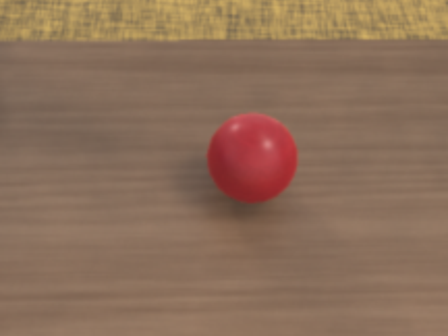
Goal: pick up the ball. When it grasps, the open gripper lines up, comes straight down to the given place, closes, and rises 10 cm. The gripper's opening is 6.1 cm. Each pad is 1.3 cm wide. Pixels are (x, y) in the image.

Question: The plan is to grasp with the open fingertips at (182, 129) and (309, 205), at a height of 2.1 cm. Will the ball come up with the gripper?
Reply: Yes.
